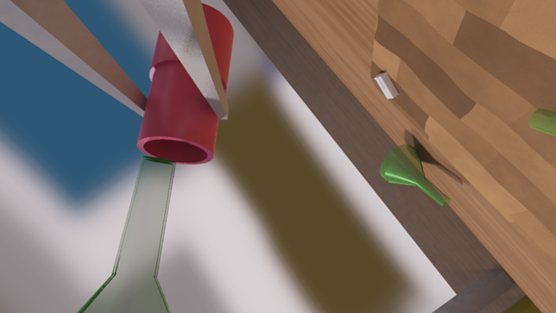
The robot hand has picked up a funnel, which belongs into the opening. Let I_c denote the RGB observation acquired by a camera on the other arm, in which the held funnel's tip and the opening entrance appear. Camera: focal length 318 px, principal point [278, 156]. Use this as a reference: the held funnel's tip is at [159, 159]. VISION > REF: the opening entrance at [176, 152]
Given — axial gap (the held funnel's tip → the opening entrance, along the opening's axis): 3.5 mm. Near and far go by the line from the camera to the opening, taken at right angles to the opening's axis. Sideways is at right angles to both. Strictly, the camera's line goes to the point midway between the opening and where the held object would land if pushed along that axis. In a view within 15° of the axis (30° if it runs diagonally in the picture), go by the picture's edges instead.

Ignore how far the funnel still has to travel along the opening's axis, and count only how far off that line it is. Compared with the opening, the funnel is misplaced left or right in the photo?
Left
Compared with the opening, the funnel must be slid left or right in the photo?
Right
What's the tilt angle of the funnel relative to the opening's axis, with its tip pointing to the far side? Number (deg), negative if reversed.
-13
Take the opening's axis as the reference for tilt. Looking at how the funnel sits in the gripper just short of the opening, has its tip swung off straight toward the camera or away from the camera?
Its tip has swung 13° toward the camera.
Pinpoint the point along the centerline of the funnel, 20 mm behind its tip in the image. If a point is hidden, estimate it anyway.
[147, 217]
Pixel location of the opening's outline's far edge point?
[173, 161]
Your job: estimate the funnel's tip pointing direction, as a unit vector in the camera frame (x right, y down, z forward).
[0.15, -0.98, 0.16]
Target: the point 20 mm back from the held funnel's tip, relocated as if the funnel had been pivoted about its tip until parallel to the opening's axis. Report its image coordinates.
[148, 216]
